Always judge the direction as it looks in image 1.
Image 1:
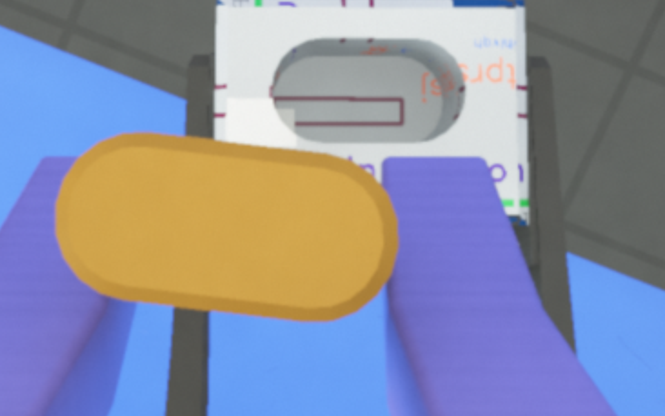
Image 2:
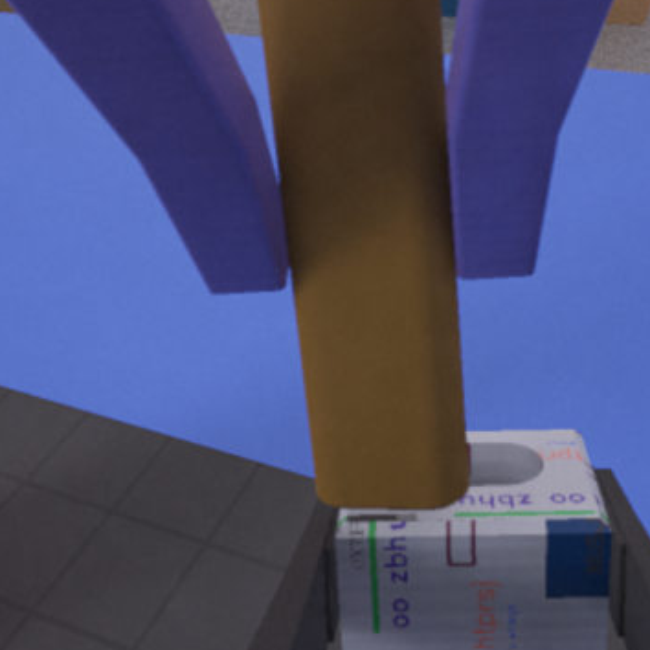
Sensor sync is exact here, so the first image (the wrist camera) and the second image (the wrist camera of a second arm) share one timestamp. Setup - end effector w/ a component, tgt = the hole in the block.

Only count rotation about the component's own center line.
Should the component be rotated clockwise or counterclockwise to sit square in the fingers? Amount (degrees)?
counterclockwise, 7 degrees

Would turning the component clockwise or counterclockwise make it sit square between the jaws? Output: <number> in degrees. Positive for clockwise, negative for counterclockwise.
-7

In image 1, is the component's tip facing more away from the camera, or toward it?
away
